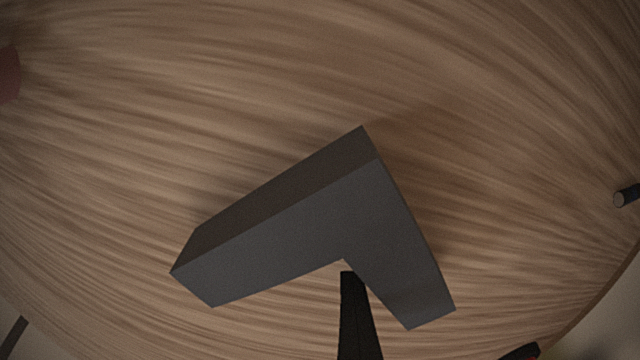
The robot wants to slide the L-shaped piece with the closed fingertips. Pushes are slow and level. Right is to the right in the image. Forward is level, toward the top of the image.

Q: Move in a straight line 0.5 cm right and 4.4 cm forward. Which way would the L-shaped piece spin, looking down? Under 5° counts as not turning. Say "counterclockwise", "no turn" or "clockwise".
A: counterclockwise

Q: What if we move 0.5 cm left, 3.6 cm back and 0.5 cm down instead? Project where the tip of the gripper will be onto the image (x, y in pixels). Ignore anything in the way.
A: (337, 305)
